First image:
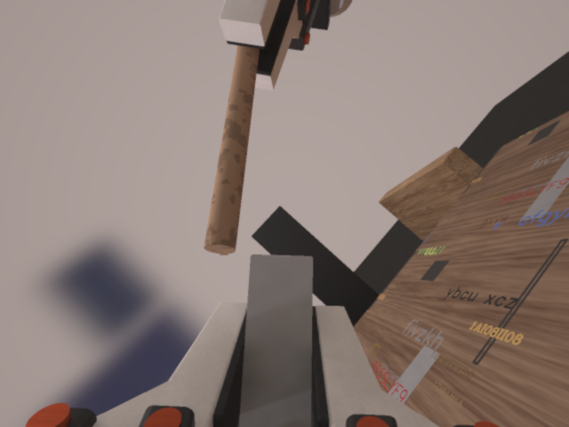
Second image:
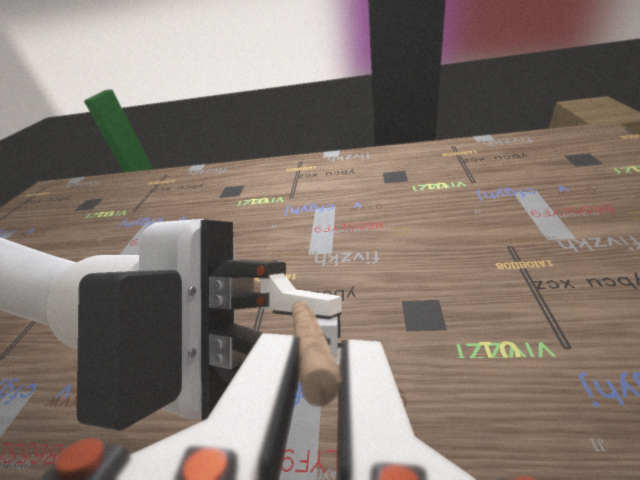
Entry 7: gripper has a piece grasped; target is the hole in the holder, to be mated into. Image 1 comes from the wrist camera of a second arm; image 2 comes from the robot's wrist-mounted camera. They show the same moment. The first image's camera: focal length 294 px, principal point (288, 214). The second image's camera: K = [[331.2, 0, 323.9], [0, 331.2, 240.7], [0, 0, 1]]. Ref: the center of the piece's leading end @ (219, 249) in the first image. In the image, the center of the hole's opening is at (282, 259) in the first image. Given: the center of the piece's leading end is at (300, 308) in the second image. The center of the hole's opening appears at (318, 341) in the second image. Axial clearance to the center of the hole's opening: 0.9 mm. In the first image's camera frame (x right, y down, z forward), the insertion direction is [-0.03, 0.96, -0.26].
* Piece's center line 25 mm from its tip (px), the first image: (232, 158)
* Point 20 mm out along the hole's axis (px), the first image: (285, 184)
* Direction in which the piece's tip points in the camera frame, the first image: [-0.04, 0.91, -0.42]
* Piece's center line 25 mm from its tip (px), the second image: (303, 322)
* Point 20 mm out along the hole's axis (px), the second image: (315, 357)
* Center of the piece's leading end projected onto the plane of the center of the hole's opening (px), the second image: (300, 308)
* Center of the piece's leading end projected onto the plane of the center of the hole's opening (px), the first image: (219, 253)
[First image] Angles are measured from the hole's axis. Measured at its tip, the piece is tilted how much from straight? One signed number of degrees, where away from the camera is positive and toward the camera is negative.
-9°
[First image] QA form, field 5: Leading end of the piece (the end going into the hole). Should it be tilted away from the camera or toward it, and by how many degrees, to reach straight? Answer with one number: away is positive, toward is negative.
9°
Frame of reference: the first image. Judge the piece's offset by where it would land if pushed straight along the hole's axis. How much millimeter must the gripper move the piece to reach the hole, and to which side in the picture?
15.1 mm to the right
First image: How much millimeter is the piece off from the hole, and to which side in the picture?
15.1 mm to the left
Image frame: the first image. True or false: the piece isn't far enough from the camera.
True
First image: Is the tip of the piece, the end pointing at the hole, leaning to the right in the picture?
No
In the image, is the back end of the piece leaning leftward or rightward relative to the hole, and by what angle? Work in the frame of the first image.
Rightward, 2°
